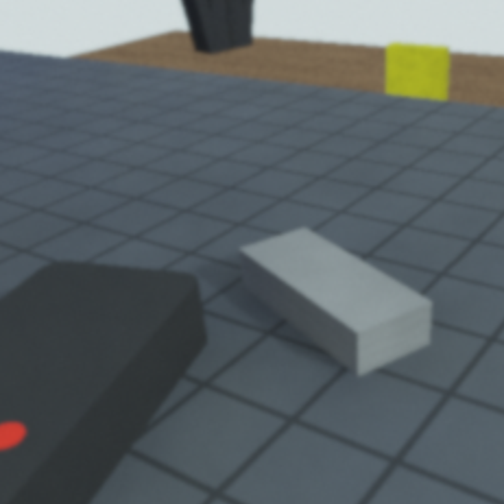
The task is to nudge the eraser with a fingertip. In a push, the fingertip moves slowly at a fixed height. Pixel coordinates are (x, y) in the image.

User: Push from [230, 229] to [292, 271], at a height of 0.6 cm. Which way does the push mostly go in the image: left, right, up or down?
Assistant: right

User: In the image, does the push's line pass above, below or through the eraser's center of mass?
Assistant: Through it

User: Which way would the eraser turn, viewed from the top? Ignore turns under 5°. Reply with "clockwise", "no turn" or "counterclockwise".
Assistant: no turn
